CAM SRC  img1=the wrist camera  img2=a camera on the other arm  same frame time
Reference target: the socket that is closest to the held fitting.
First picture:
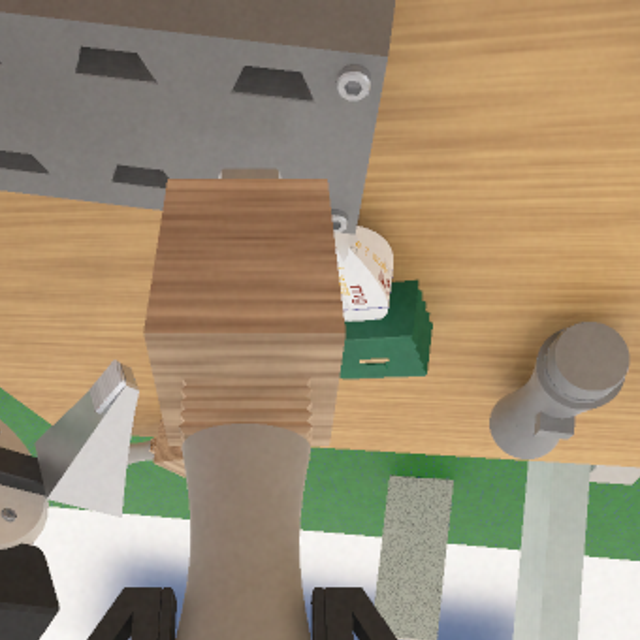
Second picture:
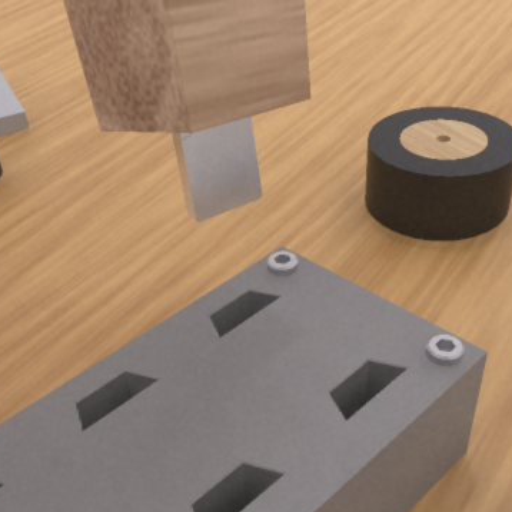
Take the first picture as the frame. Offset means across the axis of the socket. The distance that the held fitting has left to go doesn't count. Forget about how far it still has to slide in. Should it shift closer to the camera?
No
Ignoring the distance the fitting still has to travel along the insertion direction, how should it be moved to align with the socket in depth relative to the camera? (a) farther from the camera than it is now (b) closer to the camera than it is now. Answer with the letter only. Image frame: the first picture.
a
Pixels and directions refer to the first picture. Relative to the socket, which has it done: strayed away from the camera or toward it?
toward
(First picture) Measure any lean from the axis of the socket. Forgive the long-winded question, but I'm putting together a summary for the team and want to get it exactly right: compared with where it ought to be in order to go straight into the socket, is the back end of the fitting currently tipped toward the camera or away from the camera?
Toward
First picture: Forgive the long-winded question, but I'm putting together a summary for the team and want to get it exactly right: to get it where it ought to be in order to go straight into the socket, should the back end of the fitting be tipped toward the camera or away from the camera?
Away
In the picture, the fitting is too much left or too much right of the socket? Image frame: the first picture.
Too much left
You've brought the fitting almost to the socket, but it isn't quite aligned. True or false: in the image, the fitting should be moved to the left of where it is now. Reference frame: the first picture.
False
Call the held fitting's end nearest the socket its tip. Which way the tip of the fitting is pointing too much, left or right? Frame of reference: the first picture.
It points too much to the left.
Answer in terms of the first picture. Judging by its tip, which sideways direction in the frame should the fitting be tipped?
Right
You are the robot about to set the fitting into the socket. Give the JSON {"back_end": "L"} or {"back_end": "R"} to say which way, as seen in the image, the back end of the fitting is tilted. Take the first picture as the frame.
{"back_end": "R"}
